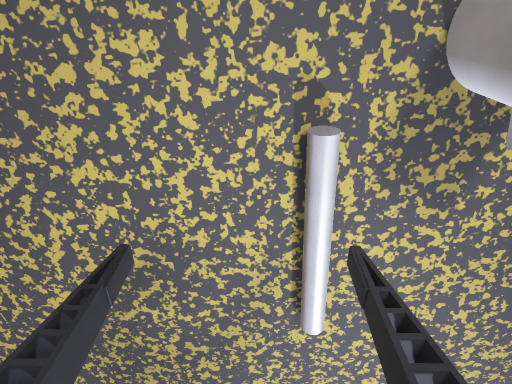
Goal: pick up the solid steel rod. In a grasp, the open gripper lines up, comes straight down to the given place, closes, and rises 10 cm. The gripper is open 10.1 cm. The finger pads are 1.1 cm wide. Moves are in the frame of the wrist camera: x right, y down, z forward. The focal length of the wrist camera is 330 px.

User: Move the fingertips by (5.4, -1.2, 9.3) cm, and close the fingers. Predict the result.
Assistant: It's held firmly, and lifts cleanly.

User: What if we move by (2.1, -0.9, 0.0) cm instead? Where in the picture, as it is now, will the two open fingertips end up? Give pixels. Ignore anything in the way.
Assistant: (176, 234) and (392, 235)

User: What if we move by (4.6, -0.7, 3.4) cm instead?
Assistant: (235, 230) and (412, 231)

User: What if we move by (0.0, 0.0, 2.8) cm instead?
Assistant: (152, 243) and (334, 245)

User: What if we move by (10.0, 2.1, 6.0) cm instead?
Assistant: (319, 267) and (475, 268)
